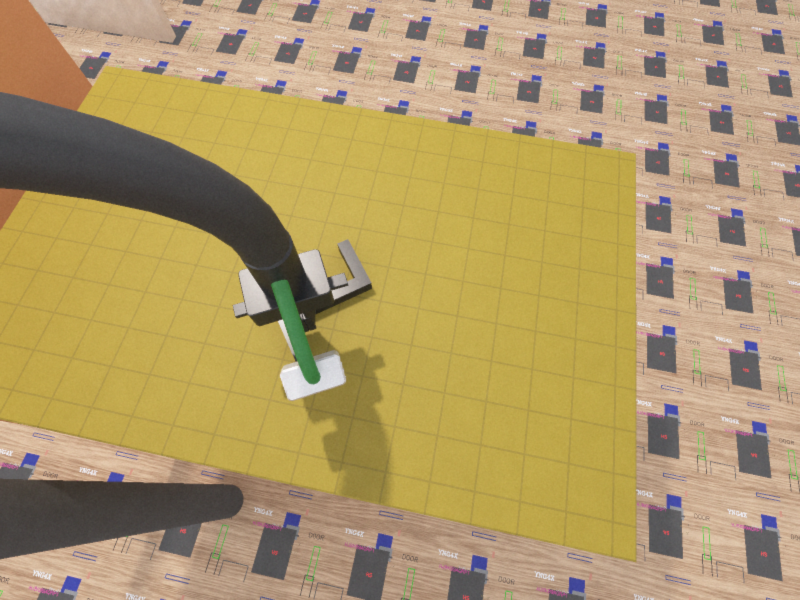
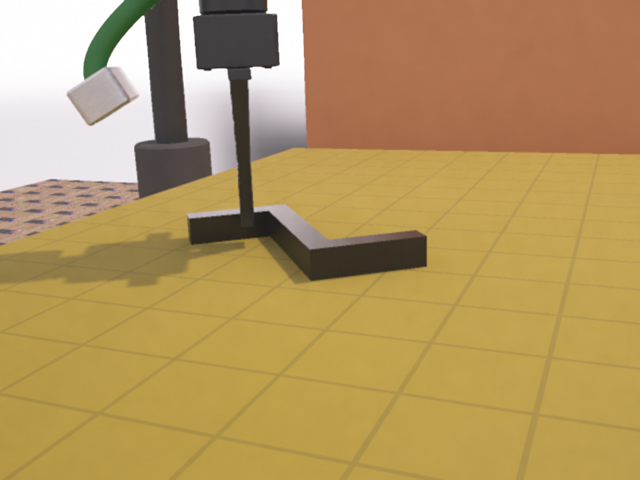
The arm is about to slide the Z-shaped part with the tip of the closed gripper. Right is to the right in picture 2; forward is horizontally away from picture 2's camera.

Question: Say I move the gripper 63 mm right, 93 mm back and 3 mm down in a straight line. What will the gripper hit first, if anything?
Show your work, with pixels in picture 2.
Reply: Path of the gripper's tip: (247, 224) to (352, 268)
Height above the table: 13 mm to 10 mm
After 39 mm, a finger hits the Z-shaped part at (283, 224).
Answer: The Z-shaped part
